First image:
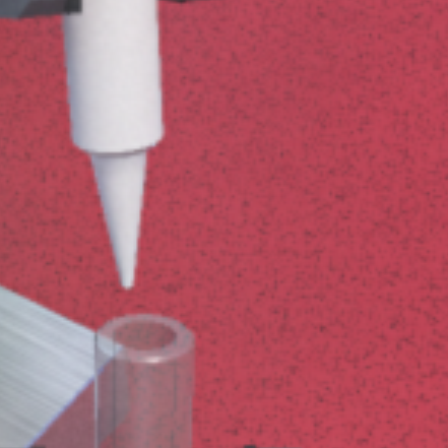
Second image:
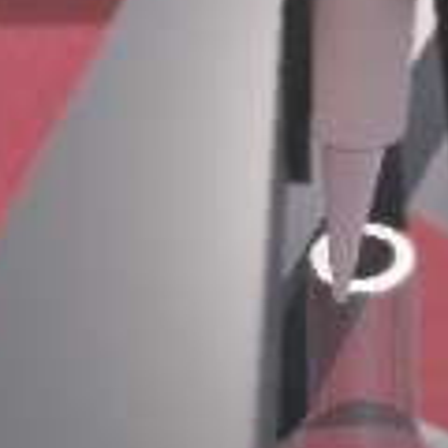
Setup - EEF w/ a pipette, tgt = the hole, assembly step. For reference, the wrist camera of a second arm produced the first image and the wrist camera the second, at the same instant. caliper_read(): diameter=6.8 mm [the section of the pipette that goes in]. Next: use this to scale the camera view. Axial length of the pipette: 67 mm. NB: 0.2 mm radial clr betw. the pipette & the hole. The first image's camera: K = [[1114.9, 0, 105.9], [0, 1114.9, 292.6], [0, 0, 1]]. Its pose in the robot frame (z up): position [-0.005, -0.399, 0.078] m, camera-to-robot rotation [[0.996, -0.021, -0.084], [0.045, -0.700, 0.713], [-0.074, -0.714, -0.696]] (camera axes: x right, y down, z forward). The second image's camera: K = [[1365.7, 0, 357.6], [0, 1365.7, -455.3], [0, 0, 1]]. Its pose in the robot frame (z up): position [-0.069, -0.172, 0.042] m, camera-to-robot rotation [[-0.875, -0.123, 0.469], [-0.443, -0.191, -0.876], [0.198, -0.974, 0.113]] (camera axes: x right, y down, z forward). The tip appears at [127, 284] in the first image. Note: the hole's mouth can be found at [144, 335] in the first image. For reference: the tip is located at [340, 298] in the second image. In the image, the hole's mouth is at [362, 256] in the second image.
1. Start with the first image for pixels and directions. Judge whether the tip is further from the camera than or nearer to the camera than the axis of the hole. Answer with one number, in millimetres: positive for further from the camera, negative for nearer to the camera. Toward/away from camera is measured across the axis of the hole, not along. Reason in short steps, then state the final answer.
The first image: tip at [127, 284], hole at [144, 335]
The second image: tip at [340, 298], hole at [362, 256]
Let g be the gap along the axis, d the offset away from the first image's camera, and s the offset to the right in the first image
s ≈ -2.0 mm
In the first image it looks 6.0 mm out along the axis: 0.89 g + 0.46 d = 6.0
In the second image it looks -3.7 mm out along the axis: 0.8 g - 0.53 d + 0.26 s = -3.7
Solving: g = 2.0 mm, d = 9.1 mm
=> +9.1

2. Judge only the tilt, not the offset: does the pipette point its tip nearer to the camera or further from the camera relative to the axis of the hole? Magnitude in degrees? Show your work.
If it were straight, the pipette would be seen about 65° from end-on
It's seen about 62° from end-on
Its back end leans 65 - 62 = 3° nearer to the camera, so its tip points further from the camera
=> 3 deg further

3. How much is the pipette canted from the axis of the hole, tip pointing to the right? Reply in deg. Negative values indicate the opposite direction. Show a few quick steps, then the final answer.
Tip at [127, 284]
30 mm back along its center line: [111, 38]
If it were straight, that would be at [127, 34]
The difference has a component of 16.3 px to the left
At about 9.24 px/mm, that's 16.3 / 9.24 = 1.8 mm
Its back end leans asin(1.8 / 30) = 3° that way, so its tip points to the right
=> +3

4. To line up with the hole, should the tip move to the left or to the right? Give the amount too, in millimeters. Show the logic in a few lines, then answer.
Tip at [127, 284], hole at [144, 335]
Gap along the axis ≈ 2.1 mm
Pushed straight in, it lands at [127, 300]
Its miss has a component of 17.3 px to the left
Scale that way ≈ 8.52 px/mm
Offset = 17.3 / 8.52 = 2.0 mm
=> 2.0 mm right
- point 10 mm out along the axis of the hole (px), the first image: [145, 254]
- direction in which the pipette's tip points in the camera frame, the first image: [0.07, 0.88, 0.47]
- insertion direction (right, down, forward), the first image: [0.01, 0.90, 0.43]
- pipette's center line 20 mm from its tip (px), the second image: [354, 108]
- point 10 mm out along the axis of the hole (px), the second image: [362, 168]
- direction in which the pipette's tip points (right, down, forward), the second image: [-0.07, 0.99, 0.14]
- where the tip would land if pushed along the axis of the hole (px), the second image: [340, 317]

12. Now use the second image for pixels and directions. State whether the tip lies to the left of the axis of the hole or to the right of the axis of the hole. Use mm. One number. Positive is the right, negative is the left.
-2.3

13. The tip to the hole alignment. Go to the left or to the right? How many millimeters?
2.3 mm right
